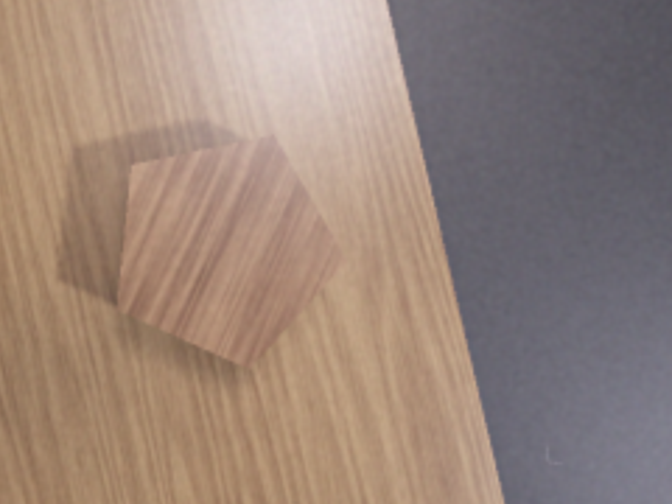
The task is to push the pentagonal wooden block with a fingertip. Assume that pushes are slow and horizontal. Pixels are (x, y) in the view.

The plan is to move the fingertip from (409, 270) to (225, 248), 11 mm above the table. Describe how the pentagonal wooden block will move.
It slides along with almost no turn.

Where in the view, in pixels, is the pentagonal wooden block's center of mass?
(222, 249)

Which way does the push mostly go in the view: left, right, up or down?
left
